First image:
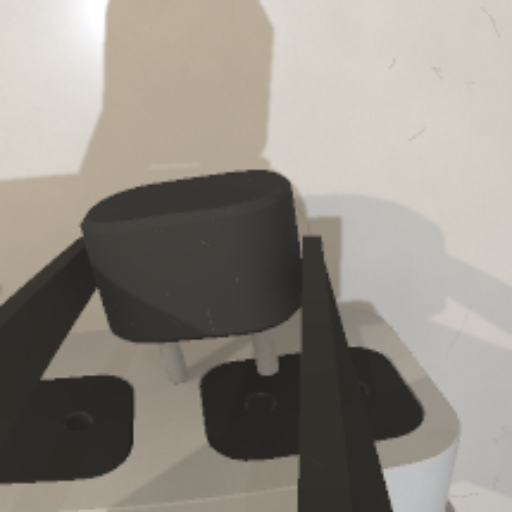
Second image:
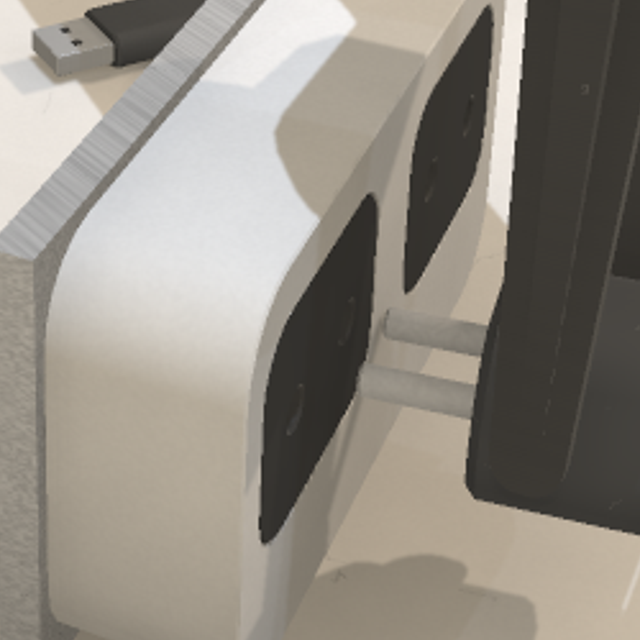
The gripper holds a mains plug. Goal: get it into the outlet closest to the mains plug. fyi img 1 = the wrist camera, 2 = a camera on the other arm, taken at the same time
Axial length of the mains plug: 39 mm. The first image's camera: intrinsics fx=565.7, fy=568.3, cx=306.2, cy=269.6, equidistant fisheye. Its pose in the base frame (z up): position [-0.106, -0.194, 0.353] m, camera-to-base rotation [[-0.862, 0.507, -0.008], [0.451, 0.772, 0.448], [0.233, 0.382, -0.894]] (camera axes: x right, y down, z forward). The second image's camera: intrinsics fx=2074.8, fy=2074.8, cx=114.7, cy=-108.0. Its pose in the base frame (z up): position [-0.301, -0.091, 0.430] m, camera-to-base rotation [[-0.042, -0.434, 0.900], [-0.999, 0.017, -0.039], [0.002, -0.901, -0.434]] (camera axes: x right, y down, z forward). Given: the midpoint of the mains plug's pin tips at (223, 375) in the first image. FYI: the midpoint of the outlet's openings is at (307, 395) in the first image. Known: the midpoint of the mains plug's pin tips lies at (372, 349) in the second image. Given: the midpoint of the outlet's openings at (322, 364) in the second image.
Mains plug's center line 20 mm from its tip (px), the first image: (202, 288)
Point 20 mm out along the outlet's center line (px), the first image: (307, 305)
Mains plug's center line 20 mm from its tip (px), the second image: (523, 380)
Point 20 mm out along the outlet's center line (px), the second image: (477, 409)
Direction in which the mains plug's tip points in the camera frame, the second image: [-0.95, -0.14, 0.28]
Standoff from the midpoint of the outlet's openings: 1.7 mm
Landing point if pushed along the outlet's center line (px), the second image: (360, 345)
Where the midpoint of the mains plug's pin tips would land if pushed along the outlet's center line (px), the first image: (223, 382)

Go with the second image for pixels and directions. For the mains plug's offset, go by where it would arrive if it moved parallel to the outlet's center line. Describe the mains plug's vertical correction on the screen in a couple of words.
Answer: Move it down

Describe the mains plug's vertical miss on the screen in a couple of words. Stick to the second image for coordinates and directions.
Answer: Too far up

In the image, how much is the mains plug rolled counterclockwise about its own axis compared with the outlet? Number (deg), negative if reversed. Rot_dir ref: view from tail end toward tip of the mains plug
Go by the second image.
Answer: -13

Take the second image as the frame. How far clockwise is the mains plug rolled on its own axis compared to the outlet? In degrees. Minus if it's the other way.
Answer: +13

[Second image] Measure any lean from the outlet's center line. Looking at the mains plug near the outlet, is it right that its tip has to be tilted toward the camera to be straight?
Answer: No

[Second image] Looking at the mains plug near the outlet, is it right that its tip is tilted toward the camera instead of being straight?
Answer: Yes

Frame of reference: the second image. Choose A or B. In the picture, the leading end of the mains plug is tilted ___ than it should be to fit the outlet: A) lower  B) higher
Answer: A

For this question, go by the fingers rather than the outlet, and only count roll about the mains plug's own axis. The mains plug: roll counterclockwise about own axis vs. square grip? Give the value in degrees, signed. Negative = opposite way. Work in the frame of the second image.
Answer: 0

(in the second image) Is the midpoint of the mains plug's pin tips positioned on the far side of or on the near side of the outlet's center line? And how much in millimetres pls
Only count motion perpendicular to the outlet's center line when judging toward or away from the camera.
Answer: Far side, 17.5 mm

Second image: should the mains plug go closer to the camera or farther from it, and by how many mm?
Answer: closer to the camera, 17.5 mm

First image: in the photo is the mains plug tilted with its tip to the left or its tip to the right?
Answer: right

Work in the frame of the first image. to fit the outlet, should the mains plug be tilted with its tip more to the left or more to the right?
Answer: left
